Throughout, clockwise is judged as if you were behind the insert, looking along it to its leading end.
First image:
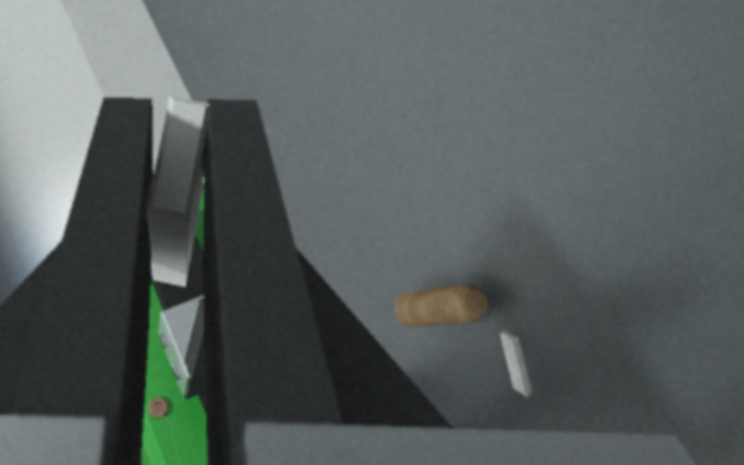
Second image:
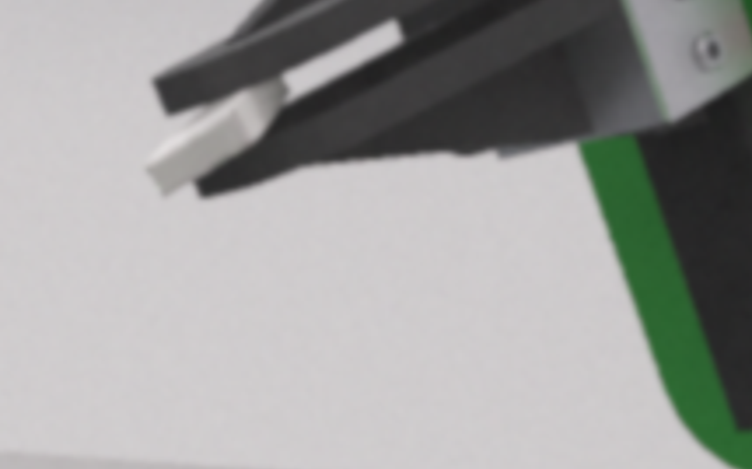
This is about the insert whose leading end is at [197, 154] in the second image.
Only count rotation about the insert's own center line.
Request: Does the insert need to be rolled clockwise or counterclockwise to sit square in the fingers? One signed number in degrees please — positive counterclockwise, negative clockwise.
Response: 10.2
